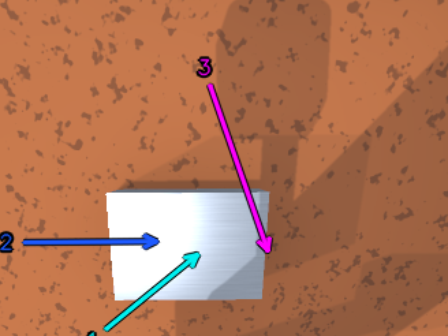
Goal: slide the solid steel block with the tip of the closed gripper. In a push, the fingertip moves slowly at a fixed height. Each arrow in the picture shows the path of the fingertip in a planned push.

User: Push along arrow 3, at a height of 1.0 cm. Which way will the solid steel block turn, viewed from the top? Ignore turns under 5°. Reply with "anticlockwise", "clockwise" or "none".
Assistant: clockwise
